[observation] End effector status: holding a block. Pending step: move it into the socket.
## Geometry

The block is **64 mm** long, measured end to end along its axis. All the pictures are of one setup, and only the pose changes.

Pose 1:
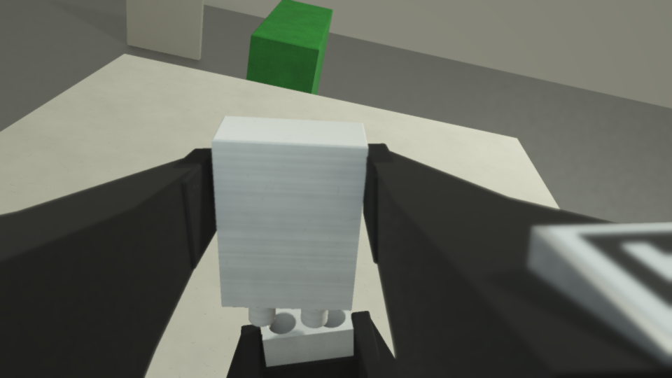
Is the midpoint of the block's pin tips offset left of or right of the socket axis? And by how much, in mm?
6.0 mm left
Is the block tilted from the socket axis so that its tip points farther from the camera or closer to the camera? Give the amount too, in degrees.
3 deg closer
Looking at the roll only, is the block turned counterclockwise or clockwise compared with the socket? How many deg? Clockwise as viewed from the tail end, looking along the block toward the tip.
6 deg clockwise
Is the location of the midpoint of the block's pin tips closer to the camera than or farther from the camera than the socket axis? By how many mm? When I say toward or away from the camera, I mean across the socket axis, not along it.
3.4 mm closer
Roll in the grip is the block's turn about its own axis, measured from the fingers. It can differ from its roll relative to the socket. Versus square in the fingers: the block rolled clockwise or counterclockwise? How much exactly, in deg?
0 deg
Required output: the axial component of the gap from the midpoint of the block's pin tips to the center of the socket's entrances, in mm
4.7

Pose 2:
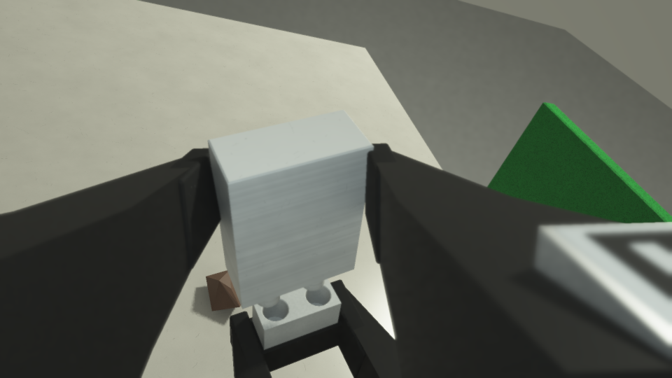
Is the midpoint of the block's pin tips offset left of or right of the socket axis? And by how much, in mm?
2.7 mm left
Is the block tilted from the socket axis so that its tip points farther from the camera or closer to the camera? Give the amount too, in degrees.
2 deg farther
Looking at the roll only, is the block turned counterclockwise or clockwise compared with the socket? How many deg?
0 deg
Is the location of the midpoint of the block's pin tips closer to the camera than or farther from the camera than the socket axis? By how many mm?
1.4 mm closer
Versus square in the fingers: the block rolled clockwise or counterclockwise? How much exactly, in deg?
24 deg counterclockwise
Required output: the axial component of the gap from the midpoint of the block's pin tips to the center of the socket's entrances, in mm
9.2

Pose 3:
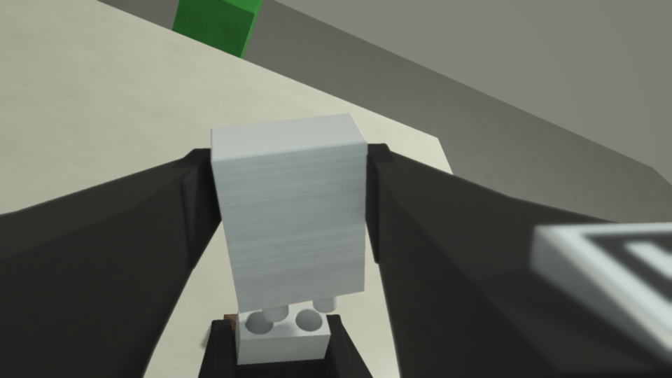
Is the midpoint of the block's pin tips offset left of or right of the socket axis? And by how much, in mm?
4.5 mm right
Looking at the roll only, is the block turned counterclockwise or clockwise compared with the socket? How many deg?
0 deg
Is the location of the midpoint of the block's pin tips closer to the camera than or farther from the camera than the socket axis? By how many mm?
2.2 mm farther
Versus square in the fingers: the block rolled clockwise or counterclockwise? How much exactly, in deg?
11 deg counterclockwise
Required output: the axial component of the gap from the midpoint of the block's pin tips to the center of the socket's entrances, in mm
4.8

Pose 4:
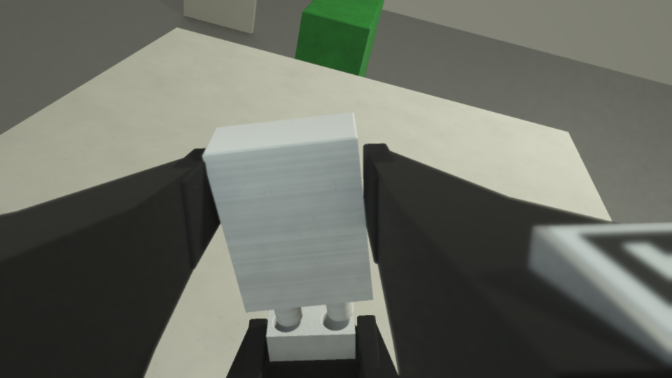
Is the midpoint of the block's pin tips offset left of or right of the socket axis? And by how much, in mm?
1.4 mm right
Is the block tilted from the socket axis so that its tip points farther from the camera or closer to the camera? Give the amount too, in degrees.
4 deg closer
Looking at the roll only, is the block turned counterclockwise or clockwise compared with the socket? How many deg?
0 deg
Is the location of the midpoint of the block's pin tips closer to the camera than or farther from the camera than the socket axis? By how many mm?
4.8 mm closer
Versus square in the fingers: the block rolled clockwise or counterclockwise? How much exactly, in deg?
0 deg
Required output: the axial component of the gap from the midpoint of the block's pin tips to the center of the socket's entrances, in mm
7.6

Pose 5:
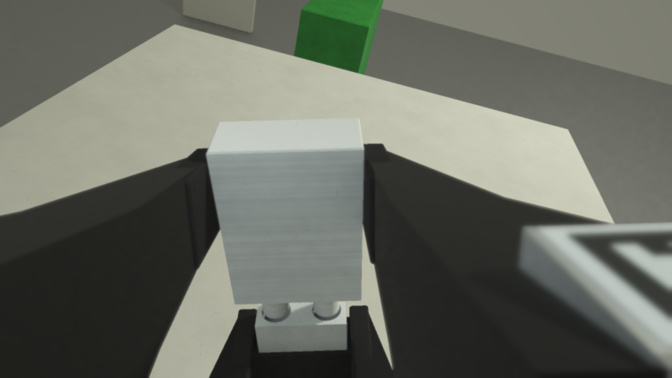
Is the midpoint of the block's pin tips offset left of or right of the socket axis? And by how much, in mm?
0.0 mm
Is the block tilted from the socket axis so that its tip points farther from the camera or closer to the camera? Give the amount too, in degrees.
0 deg
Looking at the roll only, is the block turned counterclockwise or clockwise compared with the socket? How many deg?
0 deg
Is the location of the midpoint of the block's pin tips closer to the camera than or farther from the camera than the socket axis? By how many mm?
0.0 mm
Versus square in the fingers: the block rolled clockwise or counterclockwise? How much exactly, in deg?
0 deg
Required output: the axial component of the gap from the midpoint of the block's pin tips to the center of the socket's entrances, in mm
0.5

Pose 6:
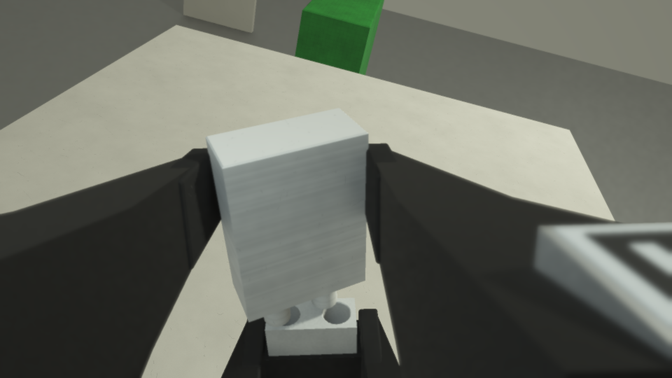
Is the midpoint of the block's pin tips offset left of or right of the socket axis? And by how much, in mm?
3.1 mm left
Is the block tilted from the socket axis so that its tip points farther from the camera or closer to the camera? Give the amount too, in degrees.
0 deg
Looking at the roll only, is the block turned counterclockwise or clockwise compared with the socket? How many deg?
24 deg counterclockwise
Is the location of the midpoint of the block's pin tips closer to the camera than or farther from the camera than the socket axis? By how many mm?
1.0 mm farther
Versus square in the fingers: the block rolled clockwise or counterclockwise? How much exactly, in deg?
24 deg counterclockwise
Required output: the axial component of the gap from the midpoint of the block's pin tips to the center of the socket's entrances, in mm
1.4

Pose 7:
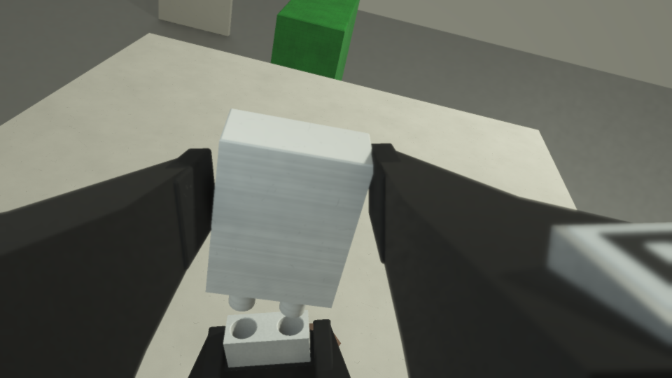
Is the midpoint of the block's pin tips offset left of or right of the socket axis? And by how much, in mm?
0.9 mm right
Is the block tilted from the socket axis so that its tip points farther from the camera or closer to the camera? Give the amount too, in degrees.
4 deg farther
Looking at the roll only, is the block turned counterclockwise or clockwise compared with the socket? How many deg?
3 deg clockwise
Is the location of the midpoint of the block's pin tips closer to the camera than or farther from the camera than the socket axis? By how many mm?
4.7 mm closer
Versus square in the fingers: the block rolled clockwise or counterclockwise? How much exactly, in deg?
0 deg
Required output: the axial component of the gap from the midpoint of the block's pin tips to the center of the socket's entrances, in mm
15.3

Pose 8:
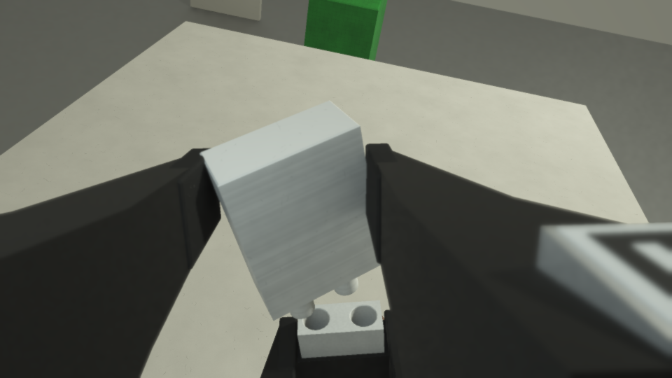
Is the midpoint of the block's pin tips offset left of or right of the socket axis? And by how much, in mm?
4.3 mm left
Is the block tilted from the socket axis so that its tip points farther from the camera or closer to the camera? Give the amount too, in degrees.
3 deg farther
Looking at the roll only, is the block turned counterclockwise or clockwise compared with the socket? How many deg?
25 deg counterclockwise
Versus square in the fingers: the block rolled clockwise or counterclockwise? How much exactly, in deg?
26 deg counterclockwise
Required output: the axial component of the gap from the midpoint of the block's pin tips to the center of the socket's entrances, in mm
10.7
